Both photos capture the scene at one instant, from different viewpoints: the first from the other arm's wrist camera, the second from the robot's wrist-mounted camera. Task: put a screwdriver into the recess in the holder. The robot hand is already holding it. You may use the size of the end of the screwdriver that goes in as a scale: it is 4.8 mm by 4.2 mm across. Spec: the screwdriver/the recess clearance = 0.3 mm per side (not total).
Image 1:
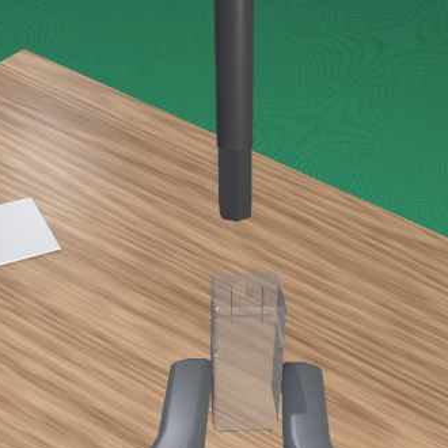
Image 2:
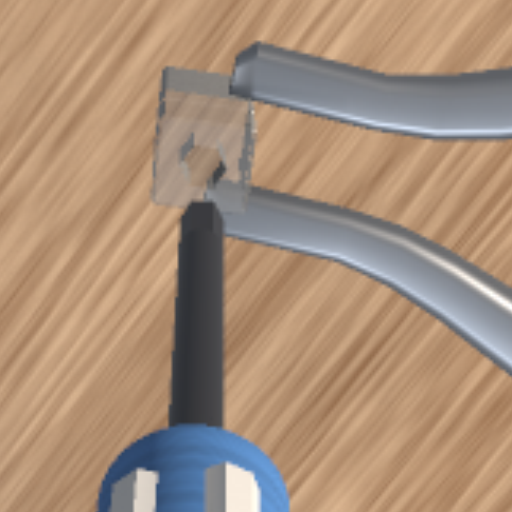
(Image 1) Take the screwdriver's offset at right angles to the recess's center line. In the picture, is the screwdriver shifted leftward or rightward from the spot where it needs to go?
It's shifted leftward.
